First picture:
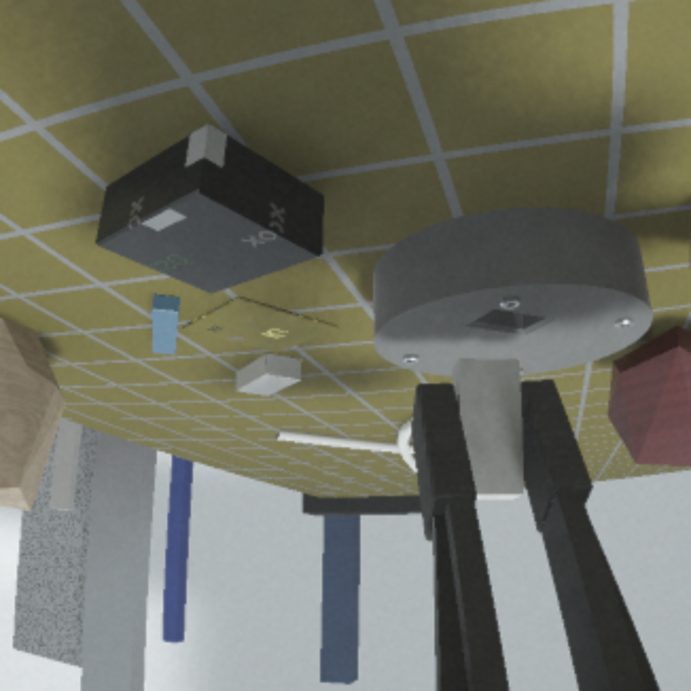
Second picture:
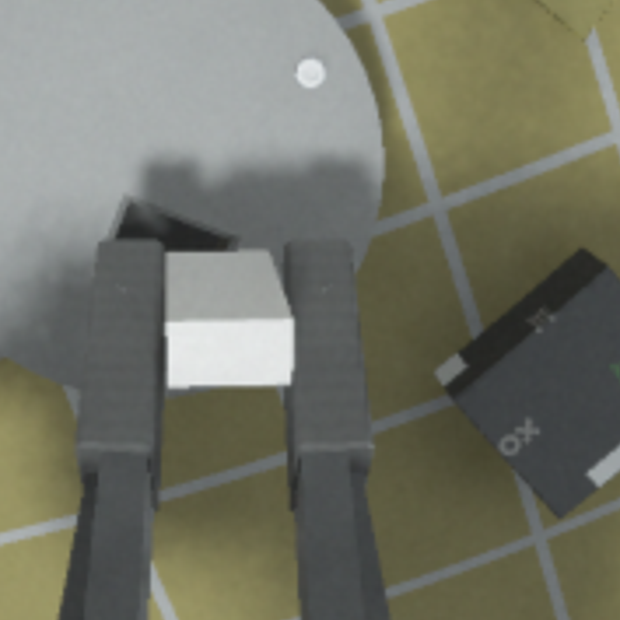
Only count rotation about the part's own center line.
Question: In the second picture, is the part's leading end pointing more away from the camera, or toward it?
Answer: away
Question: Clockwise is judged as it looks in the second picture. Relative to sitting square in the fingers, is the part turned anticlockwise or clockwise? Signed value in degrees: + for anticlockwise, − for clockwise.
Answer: 0
